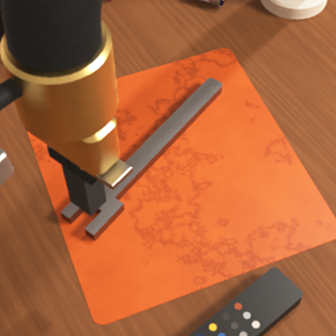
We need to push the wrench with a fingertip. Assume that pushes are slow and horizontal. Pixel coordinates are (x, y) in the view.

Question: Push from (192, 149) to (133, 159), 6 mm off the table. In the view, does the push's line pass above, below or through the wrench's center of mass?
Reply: Through it

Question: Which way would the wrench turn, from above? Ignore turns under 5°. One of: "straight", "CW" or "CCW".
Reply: straight
